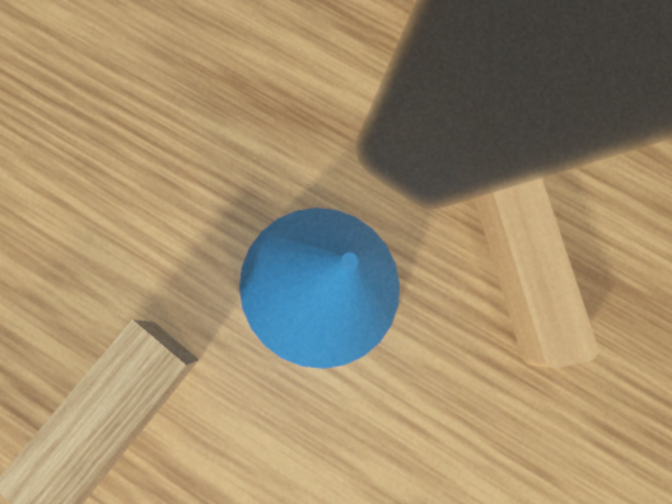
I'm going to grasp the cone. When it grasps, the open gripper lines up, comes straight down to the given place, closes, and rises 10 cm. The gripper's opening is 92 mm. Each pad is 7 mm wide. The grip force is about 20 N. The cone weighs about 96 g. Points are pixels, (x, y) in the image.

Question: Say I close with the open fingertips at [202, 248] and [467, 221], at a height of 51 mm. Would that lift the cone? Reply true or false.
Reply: false
